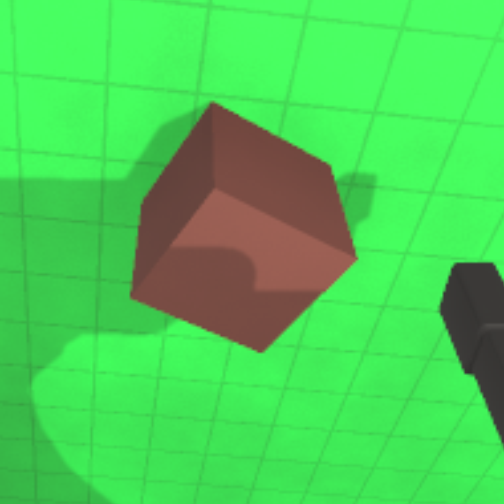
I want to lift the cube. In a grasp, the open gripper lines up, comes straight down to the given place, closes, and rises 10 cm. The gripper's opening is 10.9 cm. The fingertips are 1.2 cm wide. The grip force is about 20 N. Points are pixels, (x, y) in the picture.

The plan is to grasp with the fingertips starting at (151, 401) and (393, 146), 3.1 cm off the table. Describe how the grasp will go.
It's held firmly, and lifts cleanly.
